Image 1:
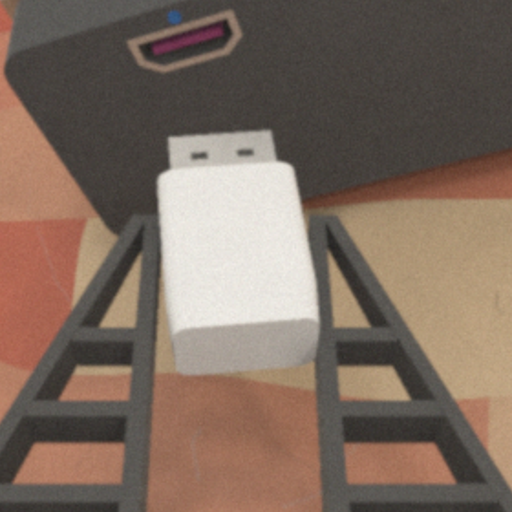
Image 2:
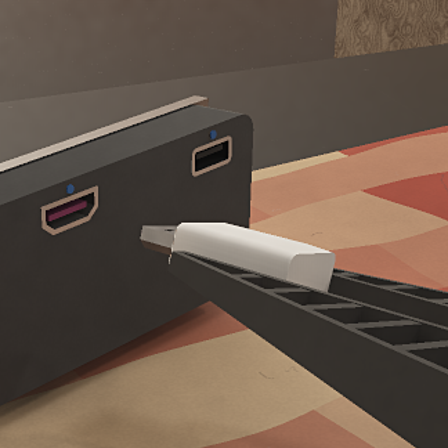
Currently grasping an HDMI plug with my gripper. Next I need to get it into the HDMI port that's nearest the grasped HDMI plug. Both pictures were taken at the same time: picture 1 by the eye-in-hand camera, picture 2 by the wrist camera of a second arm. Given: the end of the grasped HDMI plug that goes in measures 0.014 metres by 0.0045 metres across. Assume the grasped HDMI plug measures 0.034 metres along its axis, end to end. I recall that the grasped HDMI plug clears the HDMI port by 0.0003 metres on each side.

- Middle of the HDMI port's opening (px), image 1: (187, 44)
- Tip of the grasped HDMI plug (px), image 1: (219, 145)
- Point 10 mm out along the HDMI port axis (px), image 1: (187, 87)
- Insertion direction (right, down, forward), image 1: [-0.03, -0.78, 0.62]
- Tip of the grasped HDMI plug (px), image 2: (160, 236)
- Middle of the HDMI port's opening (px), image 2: (70, 212)
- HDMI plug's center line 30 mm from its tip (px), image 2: (288, 272)
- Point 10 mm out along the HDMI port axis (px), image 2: (102, 222)
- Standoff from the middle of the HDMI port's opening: 22 mm
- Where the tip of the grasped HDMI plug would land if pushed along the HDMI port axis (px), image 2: (85, 211)
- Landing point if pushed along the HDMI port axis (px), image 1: (217, 43)
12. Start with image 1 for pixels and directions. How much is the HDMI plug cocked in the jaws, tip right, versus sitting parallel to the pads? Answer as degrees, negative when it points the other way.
-5.8
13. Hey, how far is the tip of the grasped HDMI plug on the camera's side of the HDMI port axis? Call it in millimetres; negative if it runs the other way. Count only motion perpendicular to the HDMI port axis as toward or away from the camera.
0
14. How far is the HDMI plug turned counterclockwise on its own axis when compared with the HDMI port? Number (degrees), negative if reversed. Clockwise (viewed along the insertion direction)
-18.4
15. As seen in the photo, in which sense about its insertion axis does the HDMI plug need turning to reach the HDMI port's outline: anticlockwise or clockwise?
anticlockwise
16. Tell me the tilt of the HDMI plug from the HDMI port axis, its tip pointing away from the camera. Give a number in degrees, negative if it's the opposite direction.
1.3
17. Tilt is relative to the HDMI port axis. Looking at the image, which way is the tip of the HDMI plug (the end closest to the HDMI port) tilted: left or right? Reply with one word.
left
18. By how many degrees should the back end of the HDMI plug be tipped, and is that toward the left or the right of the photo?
4.0°, toward the left.
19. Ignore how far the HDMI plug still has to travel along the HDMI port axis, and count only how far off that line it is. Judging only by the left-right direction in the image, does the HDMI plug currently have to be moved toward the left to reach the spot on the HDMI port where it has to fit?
Yes
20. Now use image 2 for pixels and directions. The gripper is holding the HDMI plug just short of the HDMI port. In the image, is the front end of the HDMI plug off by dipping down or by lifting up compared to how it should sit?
down
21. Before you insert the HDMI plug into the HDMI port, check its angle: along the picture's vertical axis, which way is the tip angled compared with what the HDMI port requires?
Down
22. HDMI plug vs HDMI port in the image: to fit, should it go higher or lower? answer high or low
low
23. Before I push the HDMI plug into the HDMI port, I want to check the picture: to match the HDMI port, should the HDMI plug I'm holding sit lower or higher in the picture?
lower
